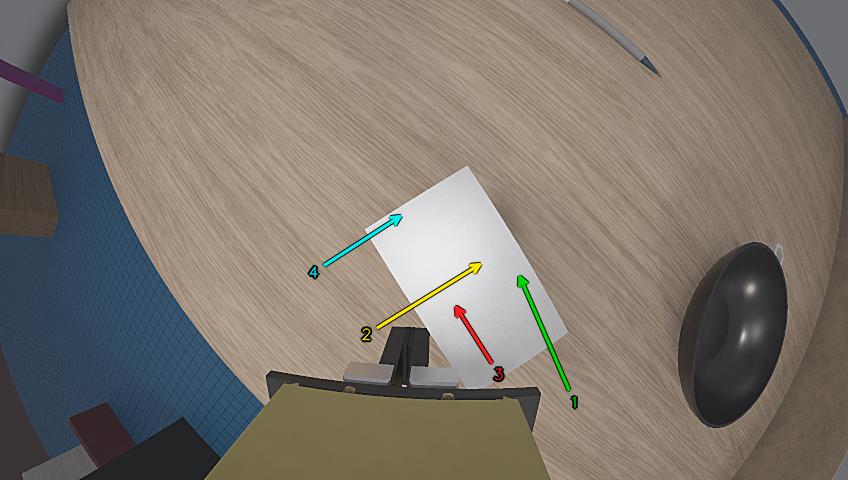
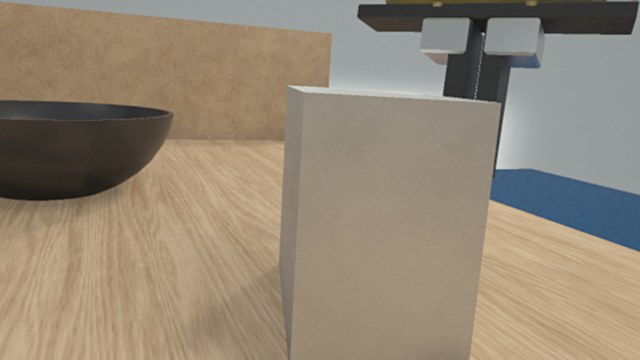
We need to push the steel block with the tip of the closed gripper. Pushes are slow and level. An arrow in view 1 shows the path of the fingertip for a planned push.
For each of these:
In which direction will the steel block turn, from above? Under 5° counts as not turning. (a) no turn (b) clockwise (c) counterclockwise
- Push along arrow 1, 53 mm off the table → c
